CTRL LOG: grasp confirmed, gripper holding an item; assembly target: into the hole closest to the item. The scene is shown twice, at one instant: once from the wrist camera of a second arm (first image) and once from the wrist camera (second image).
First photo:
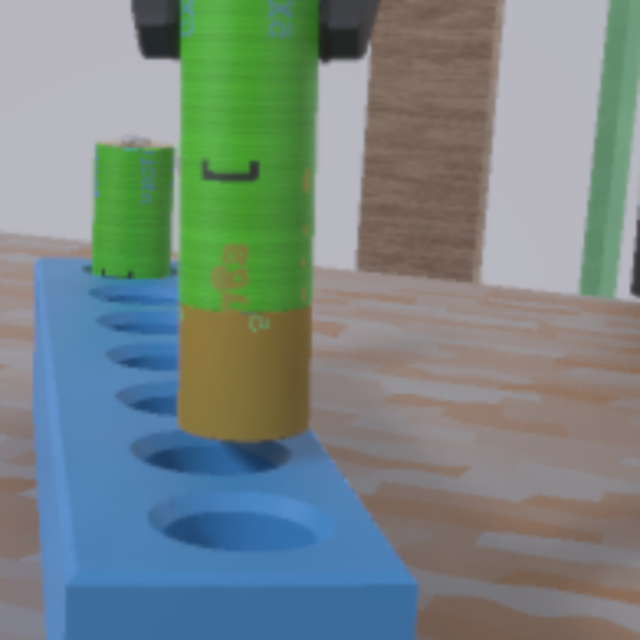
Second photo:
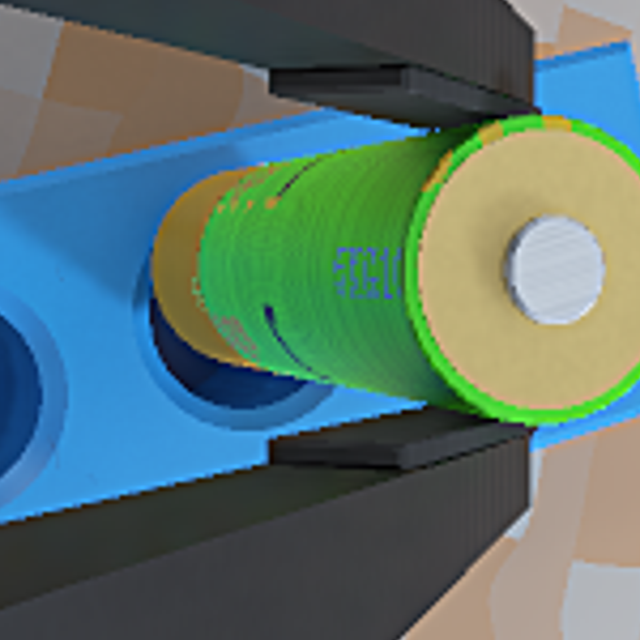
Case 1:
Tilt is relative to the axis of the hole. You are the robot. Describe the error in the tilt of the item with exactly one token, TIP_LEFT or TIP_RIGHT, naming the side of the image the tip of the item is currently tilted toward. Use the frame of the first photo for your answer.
TIP_RIGHT
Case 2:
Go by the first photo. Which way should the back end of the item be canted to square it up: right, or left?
It should be canted right.
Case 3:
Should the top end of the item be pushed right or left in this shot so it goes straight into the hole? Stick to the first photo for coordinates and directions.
Right.
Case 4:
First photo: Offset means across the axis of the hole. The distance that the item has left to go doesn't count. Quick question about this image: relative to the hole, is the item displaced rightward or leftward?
It's displaced rightward.
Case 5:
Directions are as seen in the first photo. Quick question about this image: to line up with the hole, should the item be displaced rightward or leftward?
It should be displaced leftward.
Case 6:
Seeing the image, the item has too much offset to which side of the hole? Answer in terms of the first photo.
The right
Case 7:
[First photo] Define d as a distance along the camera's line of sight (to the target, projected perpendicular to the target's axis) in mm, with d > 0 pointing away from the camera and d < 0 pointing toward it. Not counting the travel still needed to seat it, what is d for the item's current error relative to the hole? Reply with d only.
0.9
